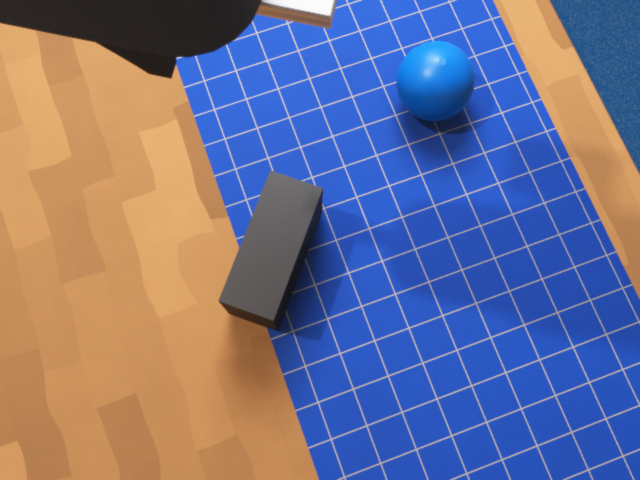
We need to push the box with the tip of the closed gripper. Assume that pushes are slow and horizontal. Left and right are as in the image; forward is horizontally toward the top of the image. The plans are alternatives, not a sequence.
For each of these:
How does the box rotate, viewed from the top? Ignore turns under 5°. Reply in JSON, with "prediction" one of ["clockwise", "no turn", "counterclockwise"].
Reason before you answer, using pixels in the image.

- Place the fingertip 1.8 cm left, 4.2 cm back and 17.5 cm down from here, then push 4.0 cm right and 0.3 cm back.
Center of mass: [274, 253]
Path: [194, 284] to [262, 289]
Looking along the push, its line passes 2.0 cm right of the center of mass.
Pushing on the right turns it counterclockwise.
Answer: {"prediction": "counterclockwise"}

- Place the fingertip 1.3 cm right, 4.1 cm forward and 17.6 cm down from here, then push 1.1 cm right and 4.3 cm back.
Center of mass: [274, 253]
Path: [251, 153] to [267, 219]
The line of the push goes through the center of mass.
The fingertip meets that side 57° from head-on, so it slides along it, and the force ends up left of the center of mass.
That turns it clockwise.
Answer: {"prediction": "clockwise"}

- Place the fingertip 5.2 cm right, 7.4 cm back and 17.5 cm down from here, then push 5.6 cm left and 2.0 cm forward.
Center of mass: [274, 253]
Path: [314, 337] to [218, 303]
Looking along the push, its line passes 3.7 cm left of the center of mass.
Pushing on the left turns it clockwise.
Answer: {"prediction": "clockwise"}

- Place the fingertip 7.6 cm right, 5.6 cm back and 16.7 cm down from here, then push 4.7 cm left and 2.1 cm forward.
Center of mass: [274, 253]
Path: [356, 305] to [274, 269]
Looking along the push, its line passes 0.8 cm left of the center of mass.
Pushing on the left turns it clockwise.
Answer: {"prediction": "clockwise"}

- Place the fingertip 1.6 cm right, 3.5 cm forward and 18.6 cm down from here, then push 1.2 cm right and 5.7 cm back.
Center of mass: [274, 253]
Path: [257, 168] to [275, 256]
The line of the push goes through the center of mass.
The fingertip meets that side 58° from head-on, so it slides along it, and the force ends up left of the center of mass.
That turns it clockwise.
Answer: {"prediction": "clockwise"}
